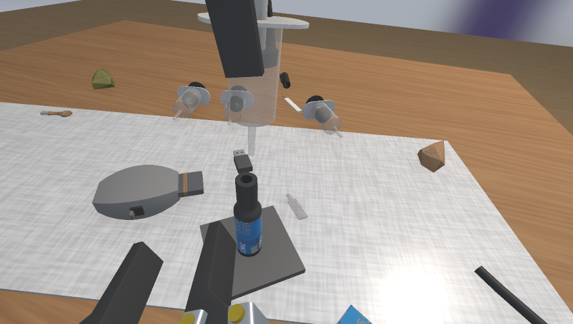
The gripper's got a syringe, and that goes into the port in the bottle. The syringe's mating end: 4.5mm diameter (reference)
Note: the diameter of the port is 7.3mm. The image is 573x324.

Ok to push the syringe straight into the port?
No. Tilt the syringe's tail end 3 deg to the left and 4 deg toward the viewer, pivoting on its tip. Move the syringe 0.33 cm to the left and 0.31 cm toward the viewer. Then slide it straight in.
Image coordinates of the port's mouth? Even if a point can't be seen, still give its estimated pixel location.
(246, 179)
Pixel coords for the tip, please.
(251, 154)
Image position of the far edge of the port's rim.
(246, 174)
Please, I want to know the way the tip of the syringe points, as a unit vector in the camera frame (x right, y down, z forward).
[-0.09, 0.82, 0.57]
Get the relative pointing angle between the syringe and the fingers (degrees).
12
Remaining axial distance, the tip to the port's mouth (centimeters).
1.61 cm
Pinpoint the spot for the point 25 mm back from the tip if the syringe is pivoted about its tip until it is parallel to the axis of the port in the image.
(250, 115)
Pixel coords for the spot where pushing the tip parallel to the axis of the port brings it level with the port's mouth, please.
(251, 175)
